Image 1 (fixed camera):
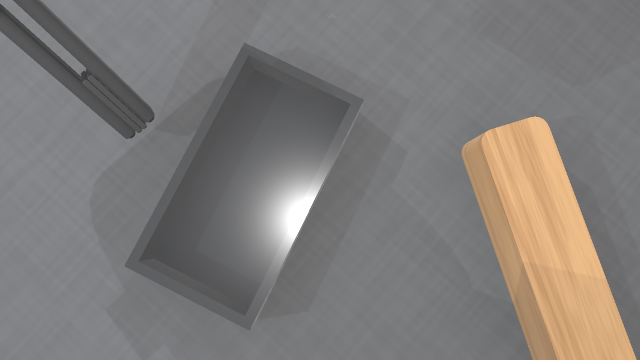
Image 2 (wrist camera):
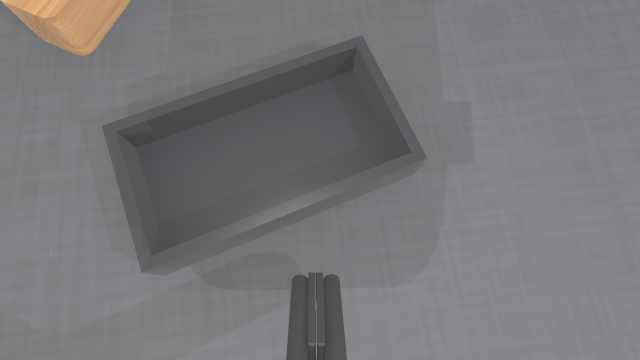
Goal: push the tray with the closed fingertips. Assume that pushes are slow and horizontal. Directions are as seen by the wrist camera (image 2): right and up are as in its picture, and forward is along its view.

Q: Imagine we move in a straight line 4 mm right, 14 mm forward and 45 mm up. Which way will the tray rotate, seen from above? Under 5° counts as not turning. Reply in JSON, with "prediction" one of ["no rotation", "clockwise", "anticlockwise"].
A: {"prediction": "anticlockwise"}

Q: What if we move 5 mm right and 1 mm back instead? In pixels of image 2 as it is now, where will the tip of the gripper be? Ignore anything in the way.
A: (329, 288)

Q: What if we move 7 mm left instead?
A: (294, 287)

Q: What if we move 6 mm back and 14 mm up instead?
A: (315, 248)
